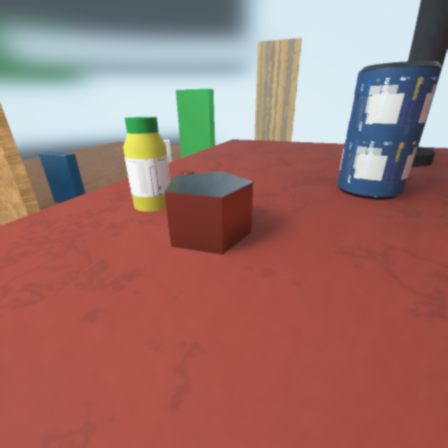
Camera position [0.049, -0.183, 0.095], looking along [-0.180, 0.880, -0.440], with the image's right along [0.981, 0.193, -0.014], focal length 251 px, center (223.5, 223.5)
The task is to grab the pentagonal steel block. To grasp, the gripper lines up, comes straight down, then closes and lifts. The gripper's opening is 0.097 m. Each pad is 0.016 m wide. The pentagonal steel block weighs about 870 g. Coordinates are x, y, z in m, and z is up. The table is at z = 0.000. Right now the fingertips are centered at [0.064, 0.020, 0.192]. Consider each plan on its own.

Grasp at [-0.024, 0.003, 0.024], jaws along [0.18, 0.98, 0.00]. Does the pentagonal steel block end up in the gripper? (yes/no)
no

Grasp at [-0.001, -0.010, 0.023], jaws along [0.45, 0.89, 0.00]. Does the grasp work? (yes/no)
yes

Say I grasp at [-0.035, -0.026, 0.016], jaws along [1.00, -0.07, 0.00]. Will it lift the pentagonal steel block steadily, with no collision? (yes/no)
no

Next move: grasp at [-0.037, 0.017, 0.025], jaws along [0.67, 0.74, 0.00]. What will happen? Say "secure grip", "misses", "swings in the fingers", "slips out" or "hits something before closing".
misses

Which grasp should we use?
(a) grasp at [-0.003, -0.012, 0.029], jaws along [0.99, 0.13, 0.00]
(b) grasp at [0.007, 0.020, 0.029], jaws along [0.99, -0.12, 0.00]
(a)
